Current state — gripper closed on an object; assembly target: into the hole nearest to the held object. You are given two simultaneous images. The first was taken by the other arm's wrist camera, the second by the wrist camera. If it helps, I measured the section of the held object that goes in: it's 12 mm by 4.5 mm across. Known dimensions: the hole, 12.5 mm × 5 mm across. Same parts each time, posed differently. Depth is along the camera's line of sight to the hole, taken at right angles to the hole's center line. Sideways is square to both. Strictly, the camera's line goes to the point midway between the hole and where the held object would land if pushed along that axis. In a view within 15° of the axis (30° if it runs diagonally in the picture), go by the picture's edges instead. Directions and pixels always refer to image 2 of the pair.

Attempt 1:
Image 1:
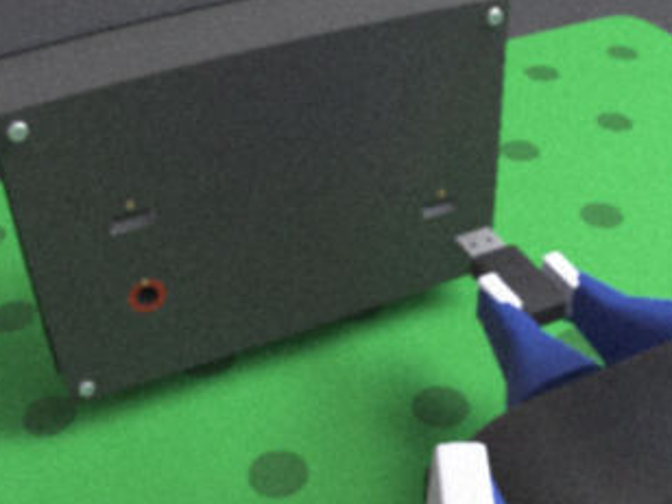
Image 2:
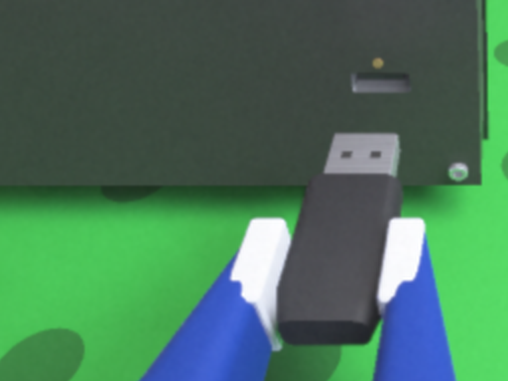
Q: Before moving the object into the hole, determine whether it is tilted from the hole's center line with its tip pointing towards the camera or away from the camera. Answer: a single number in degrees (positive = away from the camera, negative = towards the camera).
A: 0
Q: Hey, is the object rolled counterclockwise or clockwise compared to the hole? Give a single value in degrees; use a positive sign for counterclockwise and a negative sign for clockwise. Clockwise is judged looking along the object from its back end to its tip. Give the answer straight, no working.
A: 0
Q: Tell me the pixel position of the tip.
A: (367, 142)

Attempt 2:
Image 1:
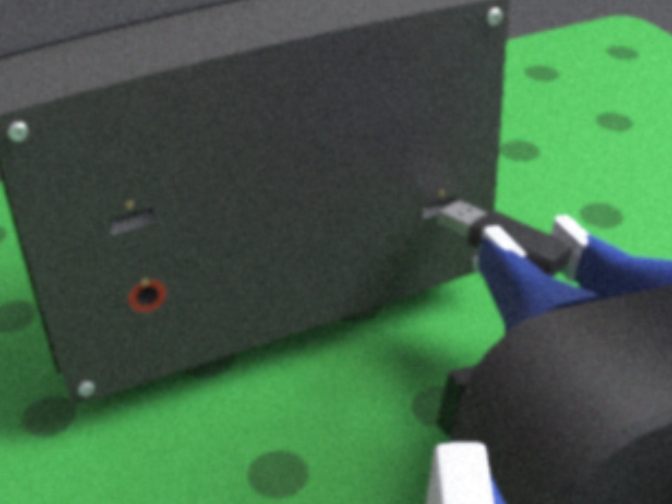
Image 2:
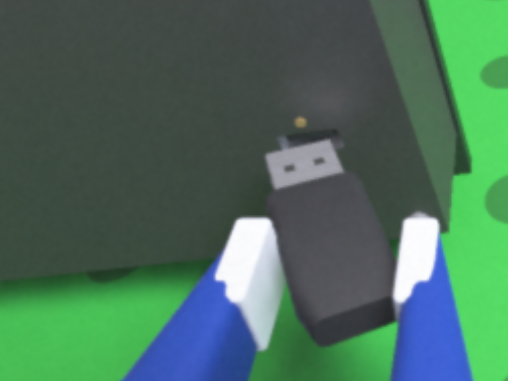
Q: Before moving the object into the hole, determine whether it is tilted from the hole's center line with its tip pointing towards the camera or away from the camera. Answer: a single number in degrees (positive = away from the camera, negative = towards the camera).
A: 13
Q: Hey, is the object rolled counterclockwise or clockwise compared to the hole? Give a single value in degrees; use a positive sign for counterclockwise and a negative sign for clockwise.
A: -14
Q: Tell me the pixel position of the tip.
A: (299, 155)

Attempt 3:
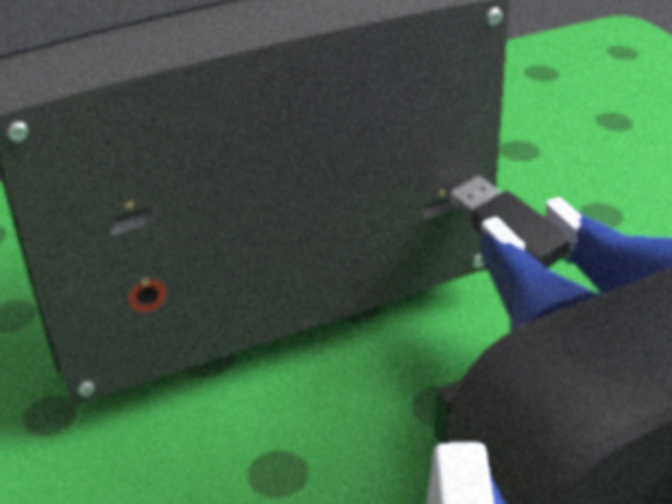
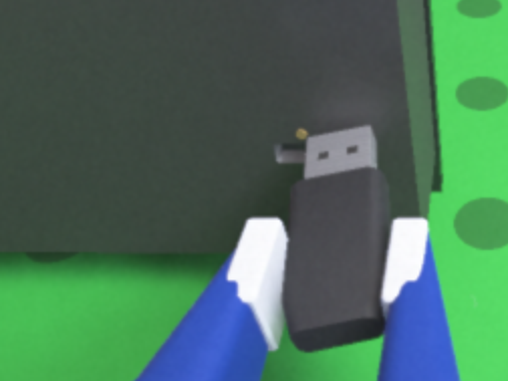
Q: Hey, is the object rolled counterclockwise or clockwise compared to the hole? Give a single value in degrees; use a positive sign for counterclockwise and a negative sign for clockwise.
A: 7
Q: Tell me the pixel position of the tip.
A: (341, 138)

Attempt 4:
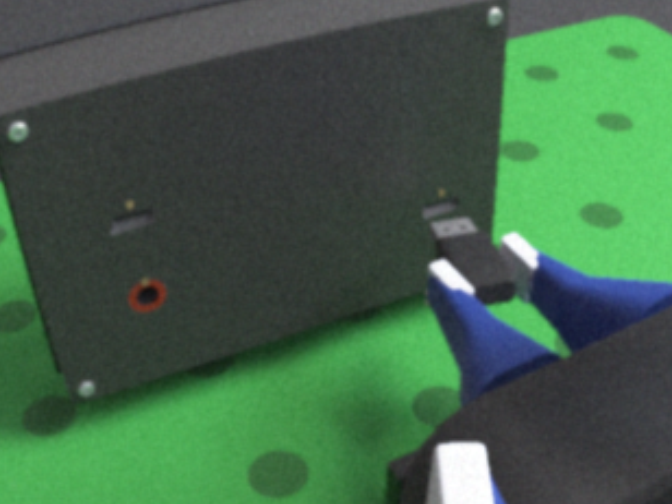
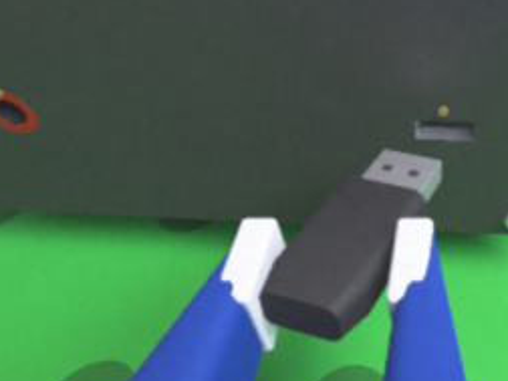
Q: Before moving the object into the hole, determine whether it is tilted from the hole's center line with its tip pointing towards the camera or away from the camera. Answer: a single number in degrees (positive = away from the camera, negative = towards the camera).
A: 5
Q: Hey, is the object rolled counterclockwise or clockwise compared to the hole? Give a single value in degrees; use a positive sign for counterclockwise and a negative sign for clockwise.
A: 0
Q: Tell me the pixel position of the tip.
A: (413, 163)
